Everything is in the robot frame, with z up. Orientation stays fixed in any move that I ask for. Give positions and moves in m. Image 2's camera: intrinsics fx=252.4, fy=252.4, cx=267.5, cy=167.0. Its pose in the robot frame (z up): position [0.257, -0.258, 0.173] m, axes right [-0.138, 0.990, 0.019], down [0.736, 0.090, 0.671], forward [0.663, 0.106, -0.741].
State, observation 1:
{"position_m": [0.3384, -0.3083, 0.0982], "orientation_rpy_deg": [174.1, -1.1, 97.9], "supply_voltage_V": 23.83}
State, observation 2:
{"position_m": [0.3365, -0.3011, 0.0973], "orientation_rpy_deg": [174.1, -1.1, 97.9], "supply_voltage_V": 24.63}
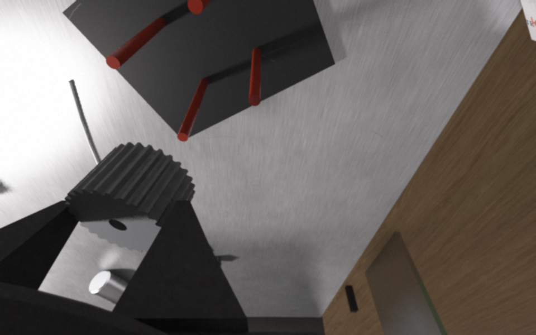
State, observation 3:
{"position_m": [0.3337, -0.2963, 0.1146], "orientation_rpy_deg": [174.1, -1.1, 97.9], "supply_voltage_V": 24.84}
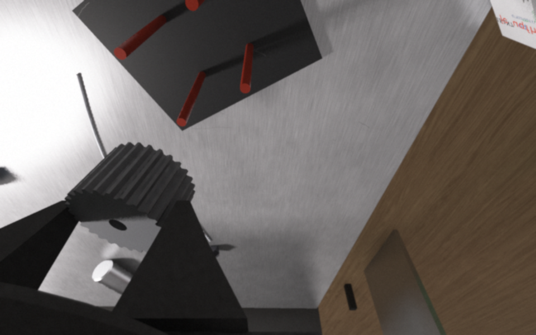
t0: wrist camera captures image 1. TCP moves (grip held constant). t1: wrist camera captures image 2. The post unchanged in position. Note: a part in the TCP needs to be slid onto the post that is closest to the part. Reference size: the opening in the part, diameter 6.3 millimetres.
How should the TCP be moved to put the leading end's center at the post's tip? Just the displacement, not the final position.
[0.0033, 0.0000, -0.0464]
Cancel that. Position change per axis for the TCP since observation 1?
[-0.0047, 0.0120, 0.0164]
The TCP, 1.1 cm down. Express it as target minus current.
[0.0000, 0.0000, -0.0110]
